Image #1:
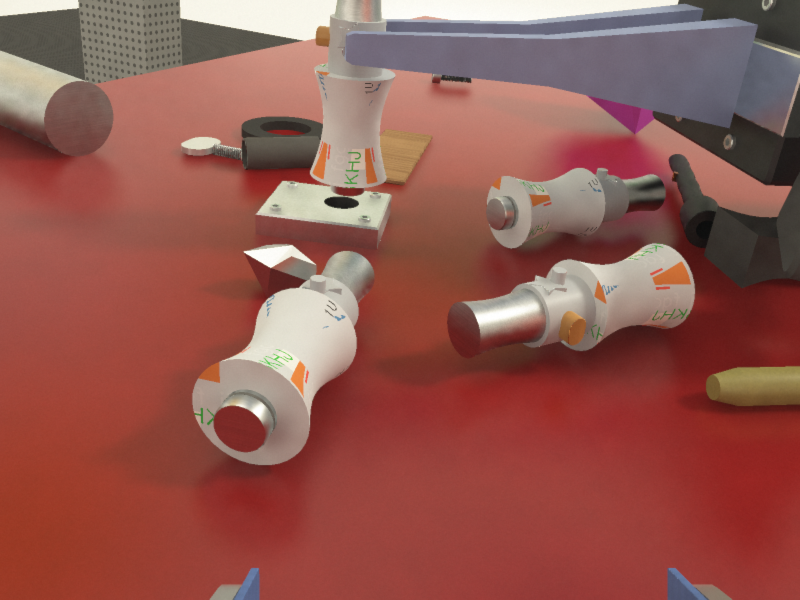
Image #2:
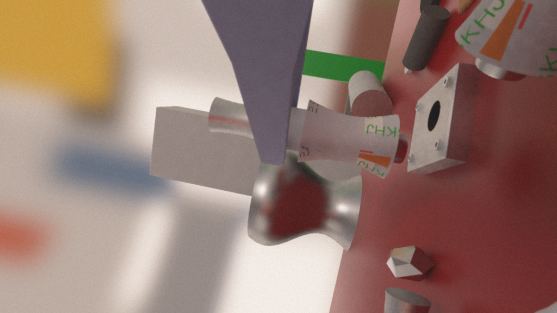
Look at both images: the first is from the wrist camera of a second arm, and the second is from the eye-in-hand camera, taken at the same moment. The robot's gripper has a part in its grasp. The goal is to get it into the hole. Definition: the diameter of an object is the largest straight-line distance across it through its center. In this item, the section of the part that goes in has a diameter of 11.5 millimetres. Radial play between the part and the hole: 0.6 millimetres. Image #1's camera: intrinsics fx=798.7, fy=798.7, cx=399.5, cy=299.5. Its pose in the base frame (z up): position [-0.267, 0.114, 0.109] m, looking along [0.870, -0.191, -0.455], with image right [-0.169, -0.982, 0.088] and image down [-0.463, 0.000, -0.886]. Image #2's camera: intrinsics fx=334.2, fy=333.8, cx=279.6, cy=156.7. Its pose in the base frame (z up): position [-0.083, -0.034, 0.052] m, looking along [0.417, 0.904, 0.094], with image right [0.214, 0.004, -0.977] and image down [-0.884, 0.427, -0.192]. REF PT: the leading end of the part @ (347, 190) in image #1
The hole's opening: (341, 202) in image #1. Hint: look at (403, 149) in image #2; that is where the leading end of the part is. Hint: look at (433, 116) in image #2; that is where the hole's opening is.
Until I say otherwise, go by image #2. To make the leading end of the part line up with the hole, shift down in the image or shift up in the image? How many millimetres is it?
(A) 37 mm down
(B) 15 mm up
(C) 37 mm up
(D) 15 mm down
B
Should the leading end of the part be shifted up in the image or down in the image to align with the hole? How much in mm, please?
up, 15 mm
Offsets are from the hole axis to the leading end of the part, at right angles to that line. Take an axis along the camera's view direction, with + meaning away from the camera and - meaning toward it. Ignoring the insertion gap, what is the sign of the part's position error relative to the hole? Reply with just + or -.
-
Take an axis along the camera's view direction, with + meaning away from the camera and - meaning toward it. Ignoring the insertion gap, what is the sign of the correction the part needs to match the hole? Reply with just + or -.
+
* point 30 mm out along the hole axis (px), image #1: (346, 119)
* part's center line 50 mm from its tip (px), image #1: (357, 34)
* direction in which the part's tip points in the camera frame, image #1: [-0.09, 0.88, 0.46]
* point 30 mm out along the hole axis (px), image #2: (359, 102)
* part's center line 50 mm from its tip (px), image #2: (276, 125)
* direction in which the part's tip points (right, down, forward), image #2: [0.98, 0.19, -0.09]
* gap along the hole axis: 11 mm
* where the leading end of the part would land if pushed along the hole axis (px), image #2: (432, 154)
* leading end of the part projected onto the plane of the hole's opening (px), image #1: (345, 220)
